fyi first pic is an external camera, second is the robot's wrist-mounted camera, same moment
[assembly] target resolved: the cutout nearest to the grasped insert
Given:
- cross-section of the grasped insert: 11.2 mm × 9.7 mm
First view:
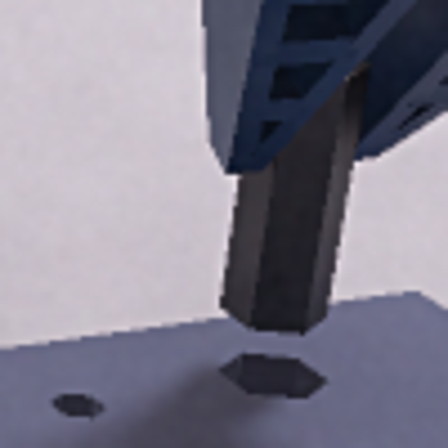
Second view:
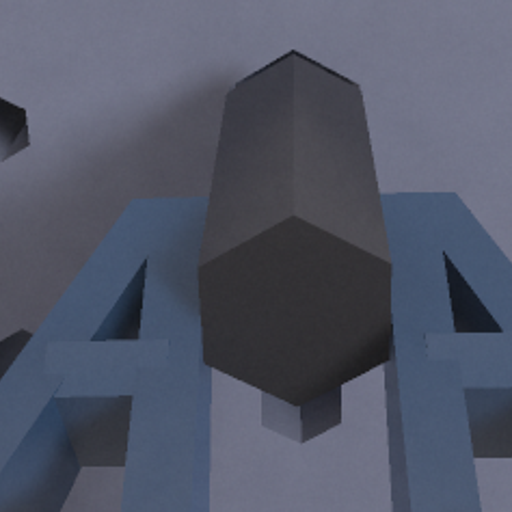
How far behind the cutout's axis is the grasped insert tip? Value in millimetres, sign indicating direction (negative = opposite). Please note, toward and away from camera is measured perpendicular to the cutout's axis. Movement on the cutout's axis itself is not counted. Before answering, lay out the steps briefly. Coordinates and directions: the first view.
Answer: The first view: tip at [272, 312], cutout at [273, 375]
The second view: tip at [294, 128], cutout at [294, 122]
Let g be the gap along the axis, d the offset away from the first view's camera, and s the offset to the right in the first view
s ≈ -1.1 mm
In the first view it looks 6.4 mm out along the axis: 0.91 g + 0.41 d = 6.4
In the second view it looks 0.5 mm out along the axis: 0.32 g - 0.74 d + 0.58 s = 0.5
Solving: g = 6.5 mm, d = 1.3 mm
So: 1.3
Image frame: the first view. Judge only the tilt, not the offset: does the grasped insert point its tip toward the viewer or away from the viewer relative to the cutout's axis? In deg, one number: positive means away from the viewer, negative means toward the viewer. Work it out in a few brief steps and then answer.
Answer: Tip at [272, 312]
10 mm back along its center line: [287, 223]
If it were straight, that would be at [287, 222]
The difference has a component of 0.6 px toward the viewer
At about 3.53 px/mm, that's 0.6 / 3.53 = 0.2 mm
Its tail end leans asin(0.2 / 10) = 1° that way, so its tip points away from the viewer
So: 1
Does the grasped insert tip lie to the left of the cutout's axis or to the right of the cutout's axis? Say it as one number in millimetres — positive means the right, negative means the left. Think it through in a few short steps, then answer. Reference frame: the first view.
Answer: Tip at [272, 312], cutout at [273, 375]
Gap along the axis ≈ 6.4 mm
Pushed straight in, it lands at [263, 368]
Its miss has a component of 10.3 px to the left
Scale that way ≈ 9.68 px/mm
Offset = 10.3 / 9.68 = 1.1 mm
So: -1.1
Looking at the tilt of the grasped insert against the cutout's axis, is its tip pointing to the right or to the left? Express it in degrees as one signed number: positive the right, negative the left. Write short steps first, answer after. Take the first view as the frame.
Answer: Tip at [272, 312]
10 mm back along its center line: [287, 223]
If it were straight, that would be at [287, 222]
The difference has a component of 0.4 px to the right
At about 9.92 px/mm, that's 0.4 / 9.92 = 0.0 mm
Its tail end leans asin(0.0 / 10) = 0° that way
So: 0
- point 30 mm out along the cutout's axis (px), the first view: [317, 101]
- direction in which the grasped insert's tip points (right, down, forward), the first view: [-0.09, 0.88, 0.46]
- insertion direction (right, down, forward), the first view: [-0.09, 0.89, 0.45]
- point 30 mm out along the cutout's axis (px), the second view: [299, 299]
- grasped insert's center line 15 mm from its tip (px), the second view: [295, 213]
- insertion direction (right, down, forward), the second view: [-0.01, -0.40, 0.91]
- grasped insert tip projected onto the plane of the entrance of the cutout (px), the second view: [294, 101]
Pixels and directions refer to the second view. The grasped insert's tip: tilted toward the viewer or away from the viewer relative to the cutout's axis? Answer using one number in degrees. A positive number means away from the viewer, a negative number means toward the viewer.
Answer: -1
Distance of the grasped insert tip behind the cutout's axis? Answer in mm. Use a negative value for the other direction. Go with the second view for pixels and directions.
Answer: -1.7
